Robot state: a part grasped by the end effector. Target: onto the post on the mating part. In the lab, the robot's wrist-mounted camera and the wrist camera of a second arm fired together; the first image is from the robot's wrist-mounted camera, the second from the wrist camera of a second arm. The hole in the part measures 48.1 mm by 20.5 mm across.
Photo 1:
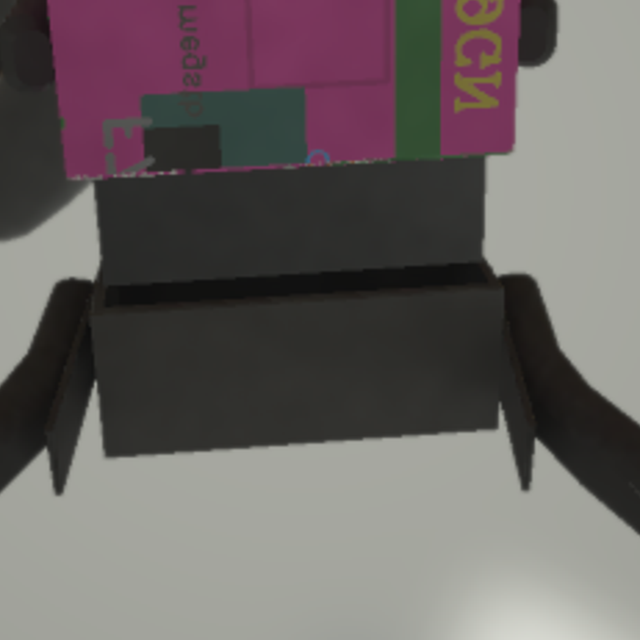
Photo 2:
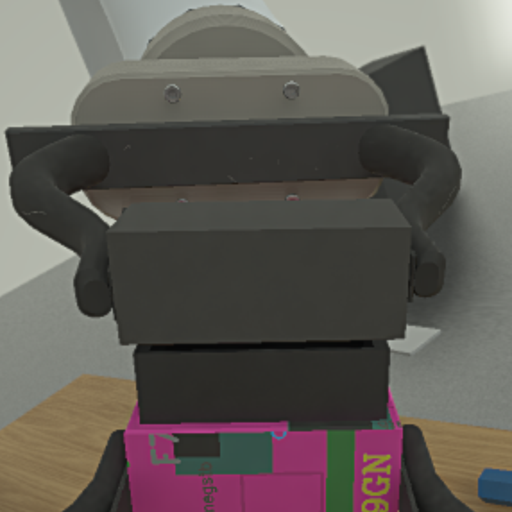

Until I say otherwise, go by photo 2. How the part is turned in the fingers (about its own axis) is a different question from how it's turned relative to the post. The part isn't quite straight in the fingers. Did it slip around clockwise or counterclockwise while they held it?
It slipped around clockwise, 6 degrees.

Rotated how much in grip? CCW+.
-6°

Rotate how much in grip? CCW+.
+6°
